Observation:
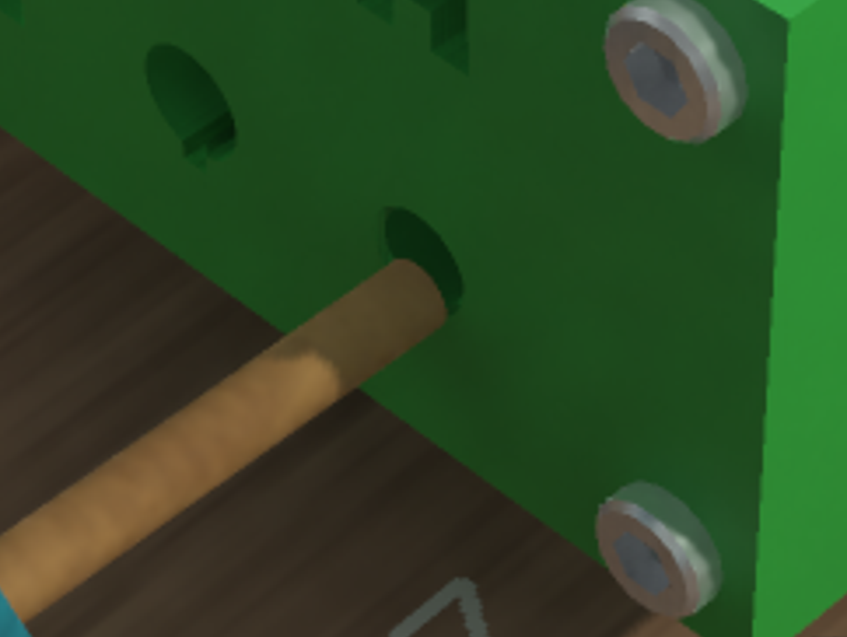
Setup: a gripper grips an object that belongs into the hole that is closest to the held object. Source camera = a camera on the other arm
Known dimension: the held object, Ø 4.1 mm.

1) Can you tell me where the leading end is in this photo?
(417, 293)

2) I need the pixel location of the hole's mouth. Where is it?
(418, 261)

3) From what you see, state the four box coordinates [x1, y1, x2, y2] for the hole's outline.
[379, 212, 458, 309]

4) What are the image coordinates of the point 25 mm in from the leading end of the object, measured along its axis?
(39, 560)

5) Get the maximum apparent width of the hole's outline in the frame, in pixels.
112 px

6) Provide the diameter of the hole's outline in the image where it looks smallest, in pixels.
55 px

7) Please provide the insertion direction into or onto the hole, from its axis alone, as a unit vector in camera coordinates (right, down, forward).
[0.72, -0.51, 0.48]

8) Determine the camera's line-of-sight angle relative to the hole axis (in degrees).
61°

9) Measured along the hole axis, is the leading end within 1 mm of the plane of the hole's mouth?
yes

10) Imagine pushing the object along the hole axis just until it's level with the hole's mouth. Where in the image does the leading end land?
(420, 291)

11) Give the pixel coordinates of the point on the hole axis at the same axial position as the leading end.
(416, 263)

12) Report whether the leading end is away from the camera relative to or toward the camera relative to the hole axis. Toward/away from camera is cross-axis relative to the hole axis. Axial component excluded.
away
